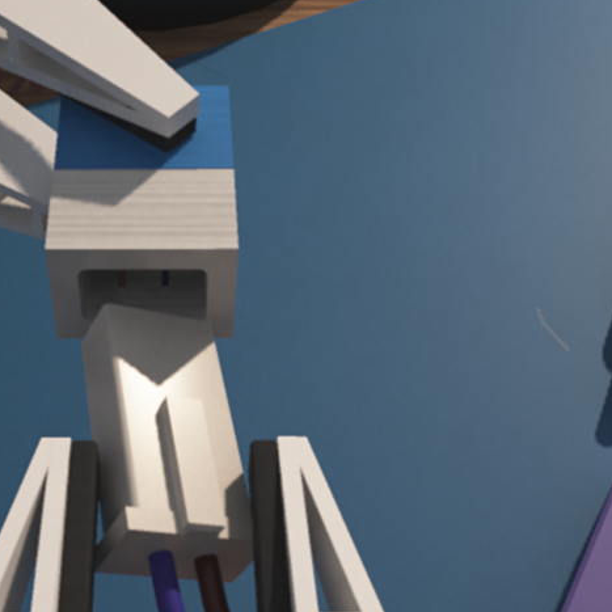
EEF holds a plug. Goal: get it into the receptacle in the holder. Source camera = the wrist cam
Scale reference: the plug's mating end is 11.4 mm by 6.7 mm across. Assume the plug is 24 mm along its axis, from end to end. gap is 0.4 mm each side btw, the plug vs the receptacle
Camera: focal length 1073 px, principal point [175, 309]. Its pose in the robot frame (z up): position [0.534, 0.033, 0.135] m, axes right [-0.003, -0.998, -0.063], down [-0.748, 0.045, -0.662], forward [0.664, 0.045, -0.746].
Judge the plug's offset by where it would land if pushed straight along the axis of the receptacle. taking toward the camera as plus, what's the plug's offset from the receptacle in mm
-4 mm

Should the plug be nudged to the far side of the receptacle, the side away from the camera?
No

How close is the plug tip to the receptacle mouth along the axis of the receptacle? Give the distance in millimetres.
1 mm

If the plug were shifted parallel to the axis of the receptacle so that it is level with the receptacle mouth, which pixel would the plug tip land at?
[145, 324]

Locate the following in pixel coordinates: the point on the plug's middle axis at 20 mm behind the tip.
[175, 512]

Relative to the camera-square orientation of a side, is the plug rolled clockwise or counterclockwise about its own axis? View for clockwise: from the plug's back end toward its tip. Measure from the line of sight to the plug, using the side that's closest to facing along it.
clockwise

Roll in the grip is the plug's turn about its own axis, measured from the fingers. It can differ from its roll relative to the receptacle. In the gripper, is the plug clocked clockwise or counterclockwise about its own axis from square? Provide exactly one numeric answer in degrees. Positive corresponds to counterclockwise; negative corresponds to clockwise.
-25

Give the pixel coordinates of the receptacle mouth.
[143, 295]

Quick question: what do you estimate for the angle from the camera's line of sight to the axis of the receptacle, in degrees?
48°

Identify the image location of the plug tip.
[145, 332]

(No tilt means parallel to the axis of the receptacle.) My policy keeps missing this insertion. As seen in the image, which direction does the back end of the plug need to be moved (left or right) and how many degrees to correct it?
Left, 8 degrees

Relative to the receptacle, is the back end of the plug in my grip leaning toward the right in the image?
Yes

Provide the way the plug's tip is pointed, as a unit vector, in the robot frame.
[0.99, 0.14, 0.03]

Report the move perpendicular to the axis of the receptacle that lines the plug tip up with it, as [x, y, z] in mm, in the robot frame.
[0.0, -0.1, 4.2]

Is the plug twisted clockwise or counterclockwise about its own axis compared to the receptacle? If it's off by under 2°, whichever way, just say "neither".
clockwise

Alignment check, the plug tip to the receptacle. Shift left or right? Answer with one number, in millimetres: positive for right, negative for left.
0

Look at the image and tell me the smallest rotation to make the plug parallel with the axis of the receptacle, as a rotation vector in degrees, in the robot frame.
[0, 1, -8]

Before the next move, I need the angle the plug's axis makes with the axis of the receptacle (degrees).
8°
